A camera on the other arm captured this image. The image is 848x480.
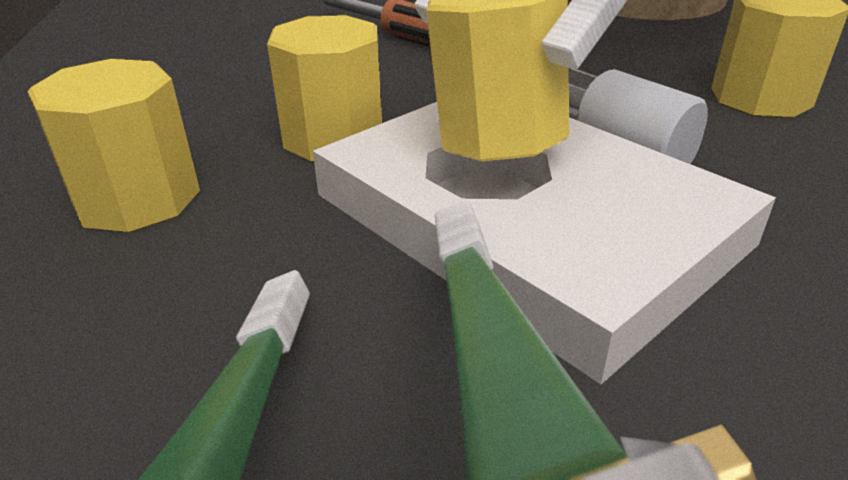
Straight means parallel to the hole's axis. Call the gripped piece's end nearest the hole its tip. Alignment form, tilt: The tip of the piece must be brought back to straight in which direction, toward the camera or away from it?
The tip must be brought back 7° away from the camera.
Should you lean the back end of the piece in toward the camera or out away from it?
toward
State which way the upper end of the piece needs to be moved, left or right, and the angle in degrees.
Right, 7 degrees
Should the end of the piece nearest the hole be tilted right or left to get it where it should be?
left
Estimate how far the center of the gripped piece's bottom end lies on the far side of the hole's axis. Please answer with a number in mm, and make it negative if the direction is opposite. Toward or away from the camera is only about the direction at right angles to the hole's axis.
4.4
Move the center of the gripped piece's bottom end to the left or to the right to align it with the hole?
left
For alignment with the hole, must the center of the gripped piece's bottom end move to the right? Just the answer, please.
no
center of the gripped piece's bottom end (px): (503, 137)
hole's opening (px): (487, 166)
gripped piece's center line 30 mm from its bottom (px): (497, 35)
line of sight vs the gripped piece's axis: 70°
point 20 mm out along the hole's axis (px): (490, 104)
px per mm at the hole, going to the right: 3.3
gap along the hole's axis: 7.6 mm
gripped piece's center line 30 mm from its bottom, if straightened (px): (510, 38)
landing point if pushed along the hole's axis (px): (502, 159)
